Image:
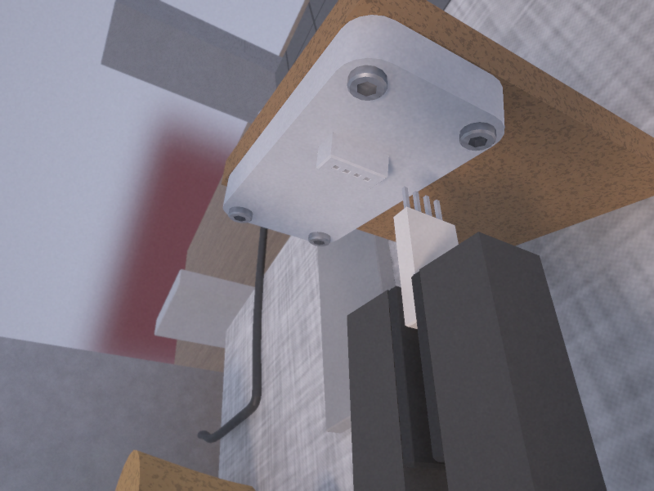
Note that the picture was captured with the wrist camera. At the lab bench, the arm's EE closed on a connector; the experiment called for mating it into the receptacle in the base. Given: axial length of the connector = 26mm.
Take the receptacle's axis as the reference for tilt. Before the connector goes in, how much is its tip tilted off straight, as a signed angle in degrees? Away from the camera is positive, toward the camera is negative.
+9°

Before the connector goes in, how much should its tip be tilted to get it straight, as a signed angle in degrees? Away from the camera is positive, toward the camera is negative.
-9°

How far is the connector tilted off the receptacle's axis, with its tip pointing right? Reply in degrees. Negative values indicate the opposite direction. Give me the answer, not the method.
-7

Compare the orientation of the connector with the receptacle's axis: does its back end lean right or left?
Right

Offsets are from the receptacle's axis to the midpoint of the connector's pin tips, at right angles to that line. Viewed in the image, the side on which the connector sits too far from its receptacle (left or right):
Right

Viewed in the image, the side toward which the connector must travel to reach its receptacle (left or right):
Left

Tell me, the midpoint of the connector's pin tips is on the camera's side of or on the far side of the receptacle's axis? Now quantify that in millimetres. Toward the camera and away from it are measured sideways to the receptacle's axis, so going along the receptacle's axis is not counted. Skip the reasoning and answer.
Camera's side, 8.3 mm

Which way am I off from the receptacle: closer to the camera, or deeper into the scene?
Closer to the camera.

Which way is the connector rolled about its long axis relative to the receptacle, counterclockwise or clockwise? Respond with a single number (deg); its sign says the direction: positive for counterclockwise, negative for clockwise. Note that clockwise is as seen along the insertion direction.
-2
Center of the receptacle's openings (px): x=351, y=173
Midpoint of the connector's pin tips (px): x=420, y=194
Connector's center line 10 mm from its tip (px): x=427, y=240
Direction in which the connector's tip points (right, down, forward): [-0.01, -0.85, 0.53]
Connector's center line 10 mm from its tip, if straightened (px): x=419, y=244
